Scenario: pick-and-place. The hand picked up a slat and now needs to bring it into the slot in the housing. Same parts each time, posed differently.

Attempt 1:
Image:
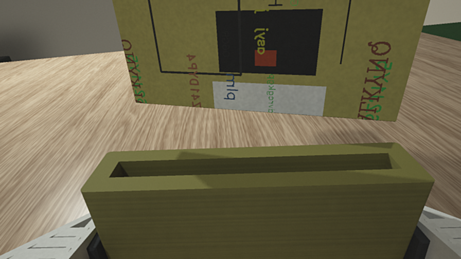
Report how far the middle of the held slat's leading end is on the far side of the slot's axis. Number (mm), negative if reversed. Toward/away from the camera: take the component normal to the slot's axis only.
10.2

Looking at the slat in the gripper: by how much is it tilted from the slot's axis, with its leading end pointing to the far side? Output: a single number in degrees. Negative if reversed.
0

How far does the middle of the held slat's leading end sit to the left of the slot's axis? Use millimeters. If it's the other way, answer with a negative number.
0.0
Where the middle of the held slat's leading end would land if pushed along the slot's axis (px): (252, 142)
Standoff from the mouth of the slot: 9.9 mm

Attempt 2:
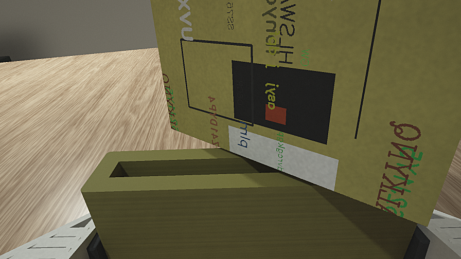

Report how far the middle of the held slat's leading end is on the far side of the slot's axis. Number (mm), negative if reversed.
0.5

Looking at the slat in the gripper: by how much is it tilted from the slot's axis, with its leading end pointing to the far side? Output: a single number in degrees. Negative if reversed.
-3

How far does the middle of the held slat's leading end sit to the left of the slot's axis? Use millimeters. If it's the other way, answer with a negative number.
-3.1
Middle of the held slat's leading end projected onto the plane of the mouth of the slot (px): (265, 164)
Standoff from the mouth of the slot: 1.2 mm

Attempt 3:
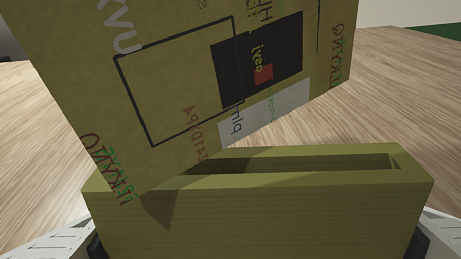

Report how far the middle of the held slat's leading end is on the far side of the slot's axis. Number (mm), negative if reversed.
4.0

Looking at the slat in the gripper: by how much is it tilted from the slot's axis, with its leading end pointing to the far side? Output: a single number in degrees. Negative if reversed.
9

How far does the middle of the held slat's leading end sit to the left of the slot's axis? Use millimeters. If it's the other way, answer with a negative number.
0.1
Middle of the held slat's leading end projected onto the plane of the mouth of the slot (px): (251, 155)
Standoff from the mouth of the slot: 7.7 mm

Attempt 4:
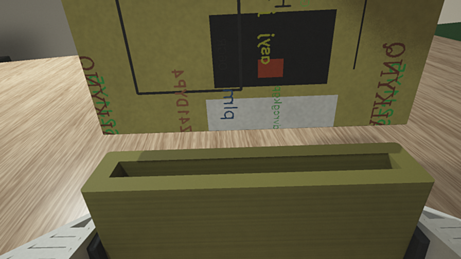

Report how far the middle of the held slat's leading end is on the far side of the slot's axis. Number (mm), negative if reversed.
0.0

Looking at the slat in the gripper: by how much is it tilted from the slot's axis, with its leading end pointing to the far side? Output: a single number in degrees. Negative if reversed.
0

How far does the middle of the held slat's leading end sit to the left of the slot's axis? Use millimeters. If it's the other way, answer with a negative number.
0.0
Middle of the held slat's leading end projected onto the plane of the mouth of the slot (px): (252, 164)
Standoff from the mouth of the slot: 10.4 mm

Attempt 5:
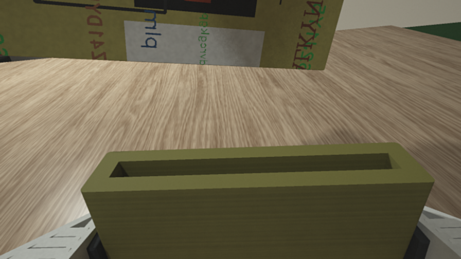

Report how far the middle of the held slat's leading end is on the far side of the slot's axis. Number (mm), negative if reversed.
3.6

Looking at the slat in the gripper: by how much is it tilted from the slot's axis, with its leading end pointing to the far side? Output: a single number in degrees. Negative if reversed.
1

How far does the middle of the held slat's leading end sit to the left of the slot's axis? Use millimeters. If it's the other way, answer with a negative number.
14.5
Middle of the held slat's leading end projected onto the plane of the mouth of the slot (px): (191, 160)
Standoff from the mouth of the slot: 24.4 mm

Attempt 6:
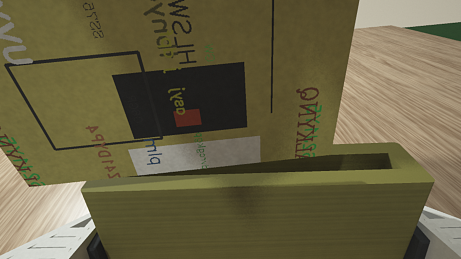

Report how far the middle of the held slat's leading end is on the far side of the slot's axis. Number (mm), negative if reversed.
-2.7

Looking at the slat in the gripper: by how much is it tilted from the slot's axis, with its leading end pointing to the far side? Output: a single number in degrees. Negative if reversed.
7

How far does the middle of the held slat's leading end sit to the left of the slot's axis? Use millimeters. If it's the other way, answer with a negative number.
15.6
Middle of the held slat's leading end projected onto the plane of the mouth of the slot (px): (184, 178)
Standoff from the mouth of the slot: 3.6 mm

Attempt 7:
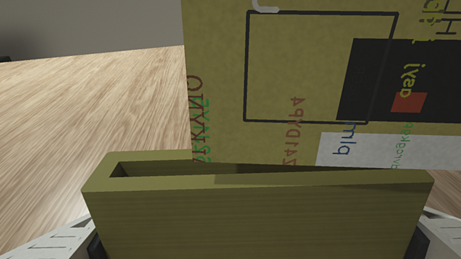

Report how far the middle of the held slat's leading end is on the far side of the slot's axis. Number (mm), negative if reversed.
-4.1

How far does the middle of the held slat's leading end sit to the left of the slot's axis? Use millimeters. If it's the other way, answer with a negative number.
-21.9
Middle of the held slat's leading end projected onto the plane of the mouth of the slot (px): (355, 191)
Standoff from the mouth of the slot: 7.2 mm

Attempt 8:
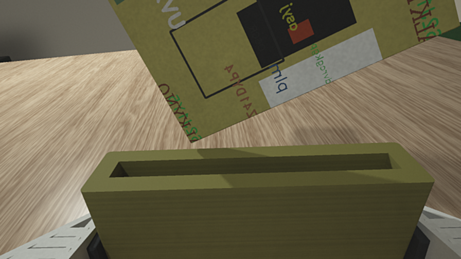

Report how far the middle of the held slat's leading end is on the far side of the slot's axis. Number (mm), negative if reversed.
11.3

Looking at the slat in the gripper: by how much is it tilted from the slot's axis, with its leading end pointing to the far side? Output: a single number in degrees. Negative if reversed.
-7

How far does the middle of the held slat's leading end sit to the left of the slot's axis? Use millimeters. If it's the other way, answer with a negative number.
-11.8
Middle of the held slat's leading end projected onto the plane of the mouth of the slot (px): (301, 142)
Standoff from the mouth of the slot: 14.4 mm
